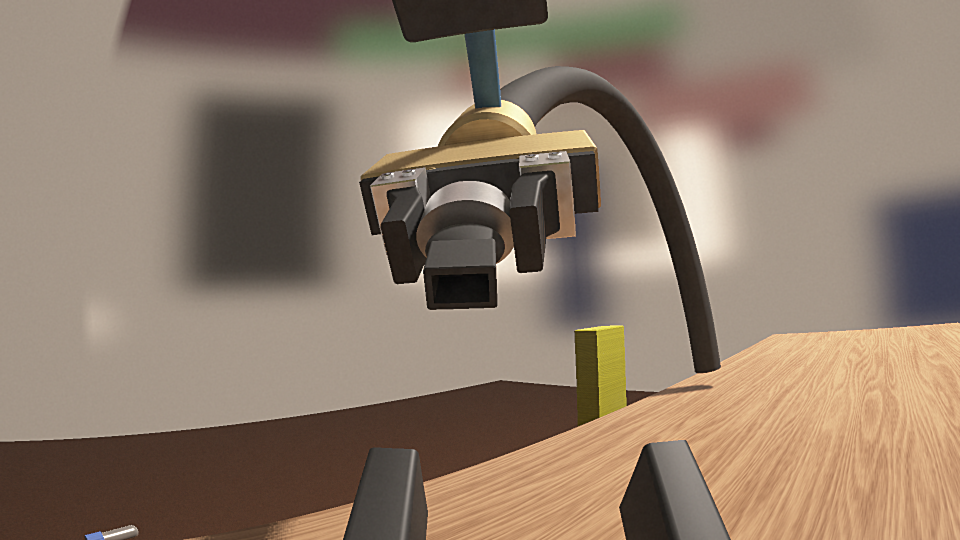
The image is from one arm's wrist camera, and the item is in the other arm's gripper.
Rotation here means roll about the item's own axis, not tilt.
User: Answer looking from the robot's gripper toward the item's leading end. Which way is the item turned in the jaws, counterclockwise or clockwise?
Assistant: counterclockwise
